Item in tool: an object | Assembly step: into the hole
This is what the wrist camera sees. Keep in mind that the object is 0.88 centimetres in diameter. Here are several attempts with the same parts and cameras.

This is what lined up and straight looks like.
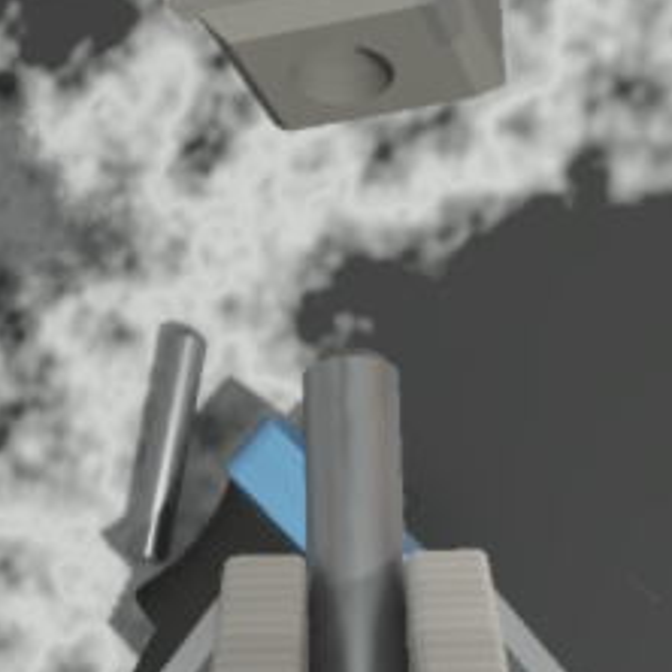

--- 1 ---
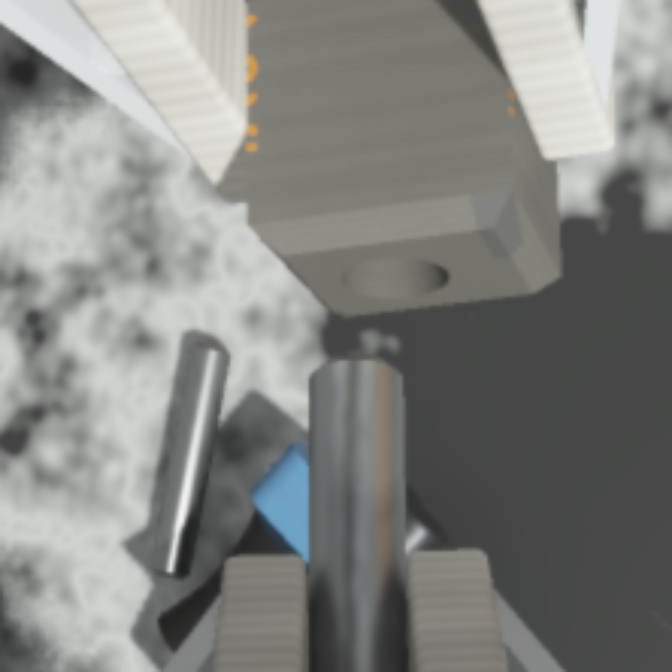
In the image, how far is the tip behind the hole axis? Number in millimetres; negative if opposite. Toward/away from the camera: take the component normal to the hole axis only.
0
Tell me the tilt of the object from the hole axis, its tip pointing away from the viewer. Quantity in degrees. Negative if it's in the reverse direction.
8
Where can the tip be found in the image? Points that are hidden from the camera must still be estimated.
(355, 367)
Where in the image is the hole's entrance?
(395, 278)

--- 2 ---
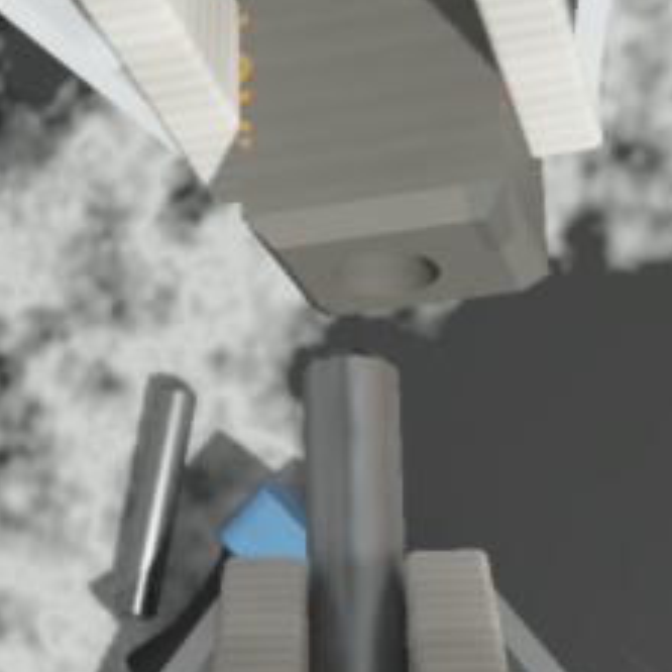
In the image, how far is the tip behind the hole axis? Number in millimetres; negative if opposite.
-3
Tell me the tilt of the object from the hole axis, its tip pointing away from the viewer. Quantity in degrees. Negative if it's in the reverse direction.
2
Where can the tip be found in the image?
(350, 361)
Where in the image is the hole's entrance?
(386, 274)
